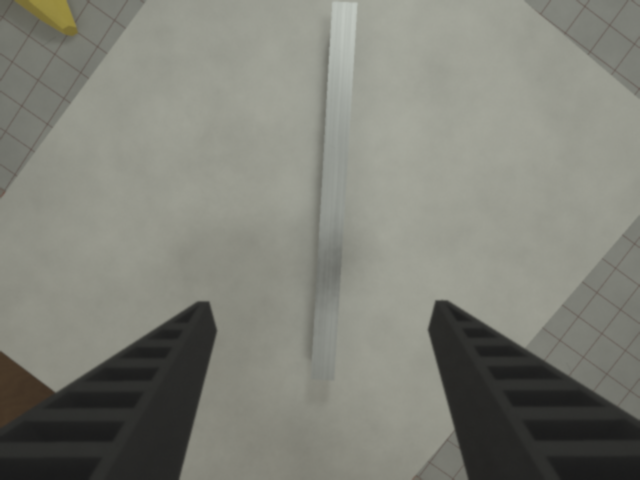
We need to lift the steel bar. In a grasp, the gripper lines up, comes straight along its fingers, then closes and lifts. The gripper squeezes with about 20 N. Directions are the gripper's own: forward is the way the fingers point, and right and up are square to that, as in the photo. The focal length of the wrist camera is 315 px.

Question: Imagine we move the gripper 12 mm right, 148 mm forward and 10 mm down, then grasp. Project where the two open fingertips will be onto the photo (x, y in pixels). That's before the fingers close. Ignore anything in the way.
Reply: (284, 183) and (388, 182)

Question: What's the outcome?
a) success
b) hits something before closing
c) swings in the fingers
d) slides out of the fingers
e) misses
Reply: a
